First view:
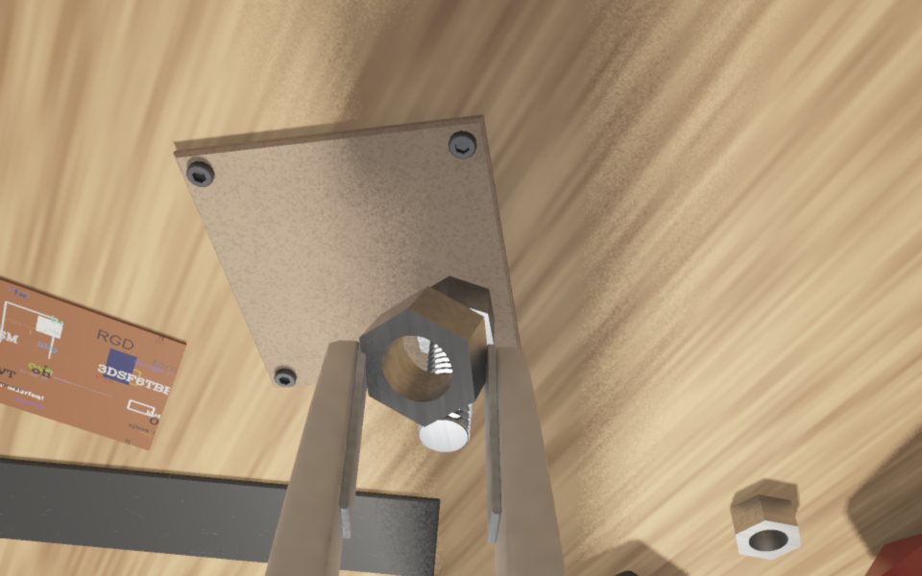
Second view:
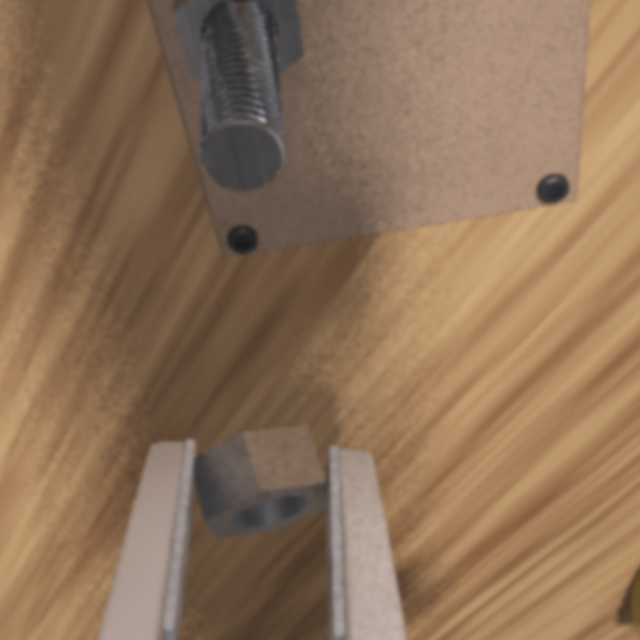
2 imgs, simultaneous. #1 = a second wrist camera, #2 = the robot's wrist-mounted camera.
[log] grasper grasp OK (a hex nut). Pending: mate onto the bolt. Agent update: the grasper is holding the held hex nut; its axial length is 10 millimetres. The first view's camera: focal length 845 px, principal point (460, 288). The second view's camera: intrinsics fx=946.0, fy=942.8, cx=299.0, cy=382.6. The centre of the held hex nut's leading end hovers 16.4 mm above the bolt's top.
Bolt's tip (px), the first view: (443, 436)
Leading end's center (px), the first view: (435, 343)
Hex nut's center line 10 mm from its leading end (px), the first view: (416, 368)
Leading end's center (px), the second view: (253, 453)
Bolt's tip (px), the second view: (242, 158)
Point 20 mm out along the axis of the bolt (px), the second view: (244, 253)
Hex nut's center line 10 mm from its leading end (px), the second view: (269, 510)
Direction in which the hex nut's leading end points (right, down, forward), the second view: [-0.28, -0.87, 0.41]
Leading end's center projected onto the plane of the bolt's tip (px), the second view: (251, 377)
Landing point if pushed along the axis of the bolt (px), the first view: (443, 284)
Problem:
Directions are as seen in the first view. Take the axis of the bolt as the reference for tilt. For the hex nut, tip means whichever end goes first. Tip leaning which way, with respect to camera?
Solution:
Away from the camera.
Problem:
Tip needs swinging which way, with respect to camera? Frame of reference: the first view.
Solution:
Toward the camera.
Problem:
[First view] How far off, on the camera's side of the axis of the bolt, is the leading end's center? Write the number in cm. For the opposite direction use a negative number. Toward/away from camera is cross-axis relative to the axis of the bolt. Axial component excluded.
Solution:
+4.44
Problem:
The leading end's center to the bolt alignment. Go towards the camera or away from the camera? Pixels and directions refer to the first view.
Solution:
Away
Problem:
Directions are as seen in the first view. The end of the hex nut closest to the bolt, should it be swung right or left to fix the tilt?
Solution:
It should be swung left.
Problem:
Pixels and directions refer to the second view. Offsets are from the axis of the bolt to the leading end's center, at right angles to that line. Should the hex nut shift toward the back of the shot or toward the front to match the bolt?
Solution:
Toward the front
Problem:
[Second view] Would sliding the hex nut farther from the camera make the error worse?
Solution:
Yes
